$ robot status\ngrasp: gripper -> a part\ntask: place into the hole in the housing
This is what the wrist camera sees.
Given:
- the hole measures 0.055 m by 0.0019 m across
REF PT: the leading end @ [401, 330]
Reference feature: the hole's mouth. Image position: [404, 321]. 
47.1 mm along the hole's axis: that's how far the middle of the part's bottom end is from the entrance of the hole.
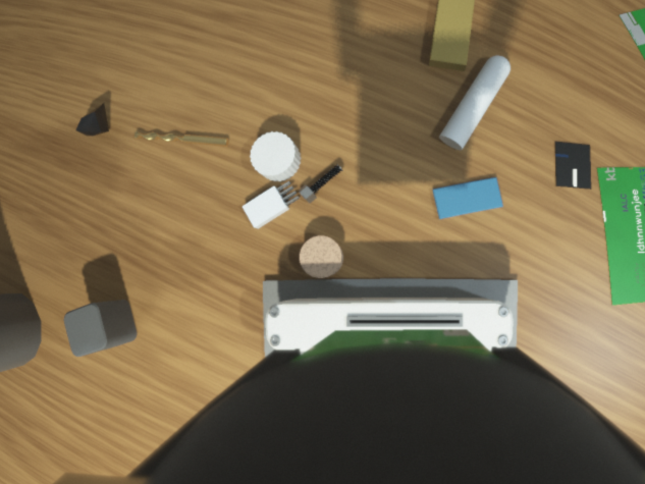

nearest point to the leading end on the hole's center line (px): [406, 331]
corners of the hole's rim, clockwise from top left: [350, 320], [458, 320], [458, 323], [350, 323]
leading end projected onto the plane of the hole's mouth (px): [400, 321]

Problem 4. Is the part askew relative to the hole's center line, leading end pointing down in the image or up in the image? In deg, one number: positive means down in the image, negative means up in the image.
0
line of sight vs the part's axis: 6°
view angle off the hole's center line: 5°

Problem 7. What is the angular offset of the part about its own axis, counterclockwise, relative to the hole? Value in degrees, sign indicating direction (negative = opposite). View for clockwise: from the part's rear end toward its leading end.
1
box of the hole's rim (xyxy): [350, 320, 458, 323]

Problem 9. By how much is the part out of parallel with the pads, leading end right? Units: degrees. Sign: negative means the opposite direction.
2
